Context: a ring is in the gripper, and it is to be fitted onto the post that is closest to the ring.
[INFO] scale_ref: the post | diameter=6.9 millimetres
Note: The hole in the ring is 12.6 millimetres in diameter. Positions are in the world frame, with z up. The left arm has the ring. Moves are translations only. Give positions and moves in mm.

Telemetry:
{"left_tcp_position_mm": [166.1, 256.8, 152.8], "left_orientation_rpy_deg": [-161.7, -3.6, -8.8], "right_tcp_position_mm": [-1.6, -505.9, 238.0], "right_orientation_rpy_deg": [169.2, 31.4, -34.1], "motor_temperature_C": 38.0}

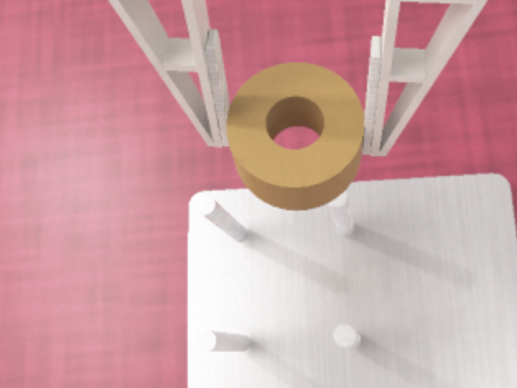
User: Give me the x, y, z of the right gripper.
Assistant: [-1.6, -505.9, 238.0]
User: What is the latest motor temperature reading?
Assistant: 38.0 C
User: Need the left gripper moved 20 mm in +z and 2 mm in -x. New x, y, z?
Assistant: [164.1, 256.8, 172.8]
